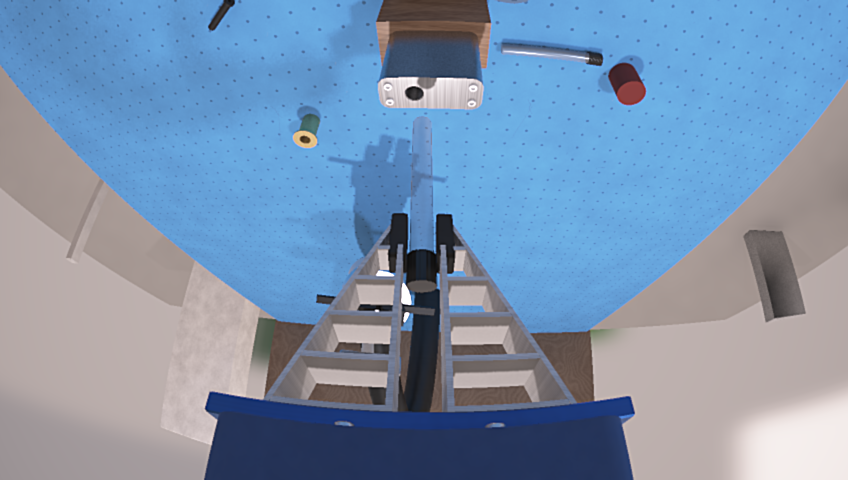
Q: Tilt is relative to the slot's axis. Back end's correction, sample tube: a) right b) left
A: b

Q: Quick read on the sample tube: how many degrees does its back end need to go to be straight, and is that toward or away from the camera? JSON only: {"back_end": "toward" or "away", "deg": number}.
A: {"back_end": "away", "deg": 2}

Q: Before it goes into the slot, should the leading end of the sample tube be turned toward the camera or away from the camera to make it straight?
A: toward

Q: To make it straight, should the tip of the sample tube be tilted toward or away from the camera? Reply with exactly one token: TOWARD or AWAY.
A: TOWARD

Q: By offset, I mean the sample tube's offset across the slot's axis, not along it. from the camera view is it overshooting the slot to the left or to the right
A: to the right
